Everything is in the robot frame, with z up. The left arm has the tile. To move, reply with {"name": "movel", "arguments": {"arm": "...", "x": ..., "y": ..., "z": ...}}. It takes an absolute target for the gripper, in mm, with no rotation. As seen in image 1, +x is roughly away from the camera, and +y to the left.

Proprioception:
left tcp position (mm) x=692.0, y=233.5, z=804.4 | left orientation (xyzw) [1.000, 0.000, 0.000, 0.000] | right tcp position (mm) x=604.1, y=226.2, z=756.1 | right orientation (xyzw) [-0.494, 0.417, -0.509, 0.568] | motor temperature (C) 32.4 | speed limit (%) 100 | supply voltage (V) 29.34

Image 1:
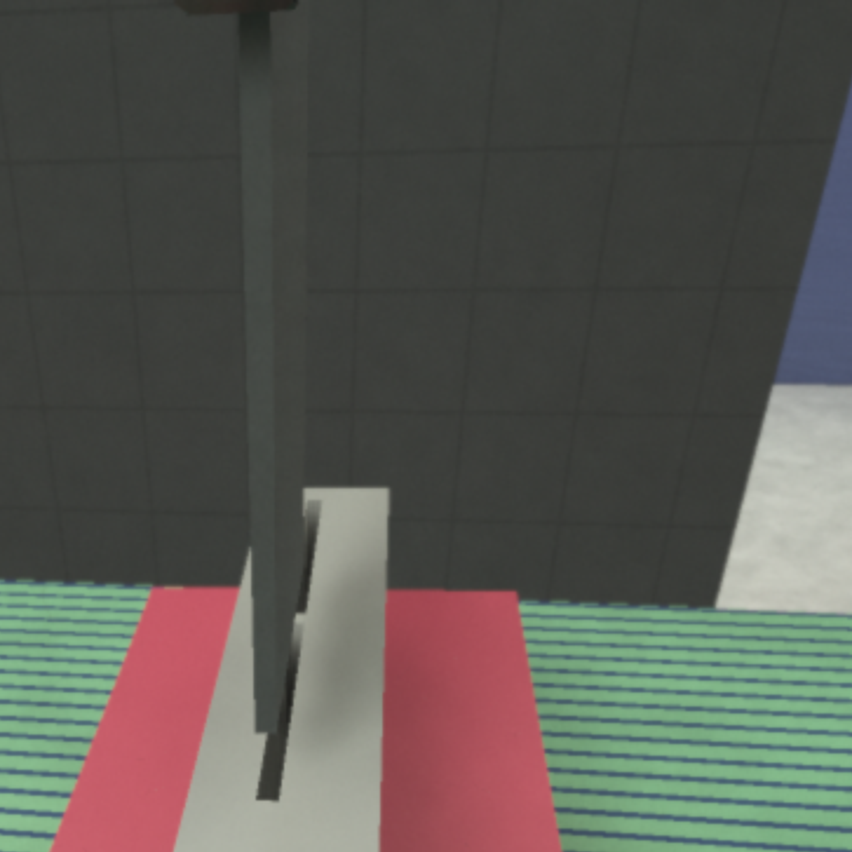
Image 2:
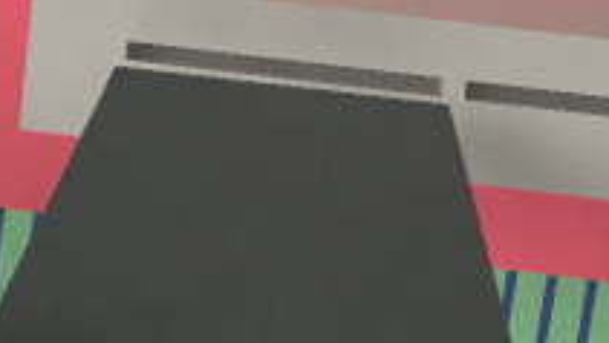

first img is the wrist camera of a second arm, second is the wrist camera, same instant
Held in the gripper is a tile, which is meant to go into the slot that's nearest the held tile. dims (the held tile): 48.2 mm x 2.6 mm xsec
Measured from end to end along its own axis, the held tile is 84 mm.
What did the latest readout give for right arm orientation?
[-0.494, 0.417, -0.509, 0.568]
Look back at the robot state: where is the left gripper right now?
x=692.0, y=233.5, z=804.4
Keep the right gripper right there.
{"name": "movel", "arguments": {"arm": "right", "x": 604.1, "y": 226.2, "z": 756.1}}
